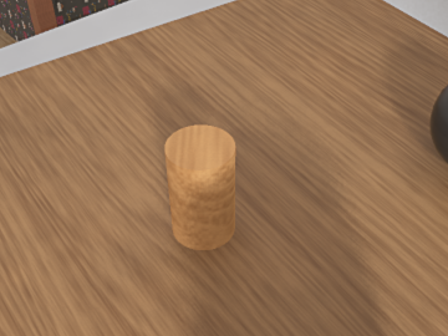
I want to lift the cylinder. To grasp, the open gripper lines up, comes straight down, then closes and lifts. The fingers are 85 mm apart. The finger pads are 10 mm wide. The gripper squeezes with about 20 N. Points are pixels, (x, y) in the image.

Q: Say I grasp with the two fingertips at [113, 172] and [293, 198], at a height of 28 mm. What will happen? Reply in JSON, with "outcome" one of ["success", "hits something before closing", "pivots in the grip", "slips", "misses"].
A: {"outcome": "success"}
